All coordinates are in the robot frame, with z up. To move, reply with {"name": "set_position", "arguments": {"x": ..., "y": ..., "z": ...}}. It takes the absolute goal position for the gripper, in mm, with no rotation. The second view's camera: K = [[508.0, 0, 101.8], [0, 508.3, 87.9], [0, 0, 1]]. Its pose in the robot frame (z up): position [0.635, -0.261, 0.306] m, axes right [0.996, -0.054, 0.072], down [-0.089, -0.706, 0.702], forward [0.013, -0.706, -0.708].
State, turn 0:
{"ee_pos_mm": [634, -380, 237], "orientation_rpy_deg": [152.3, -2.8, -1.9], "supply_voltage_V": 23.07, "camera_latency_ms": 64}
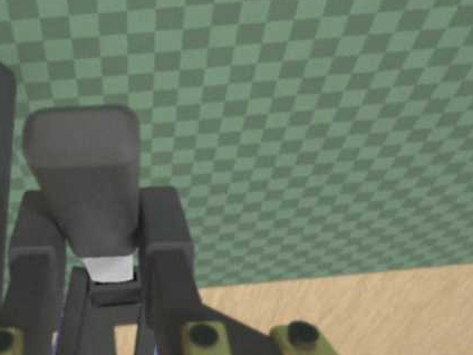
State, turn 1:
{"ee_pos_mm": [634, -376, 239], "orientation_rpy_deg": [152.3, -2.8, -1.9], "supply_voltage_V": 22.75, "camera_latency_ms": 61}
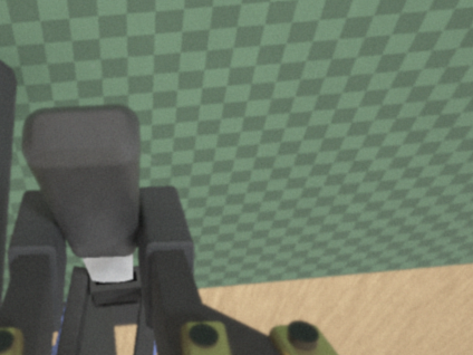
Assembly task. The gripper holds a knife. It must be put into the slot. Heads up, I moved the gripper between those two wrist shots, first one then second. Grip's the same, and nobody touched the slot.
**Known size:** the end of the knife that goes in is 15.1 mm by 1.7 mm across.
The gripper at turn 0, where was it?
[634, -380, 237]

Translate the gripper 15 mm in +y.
{"name": "set_position", "arguments": {"x": 634, "y": -361, "z": 239}}
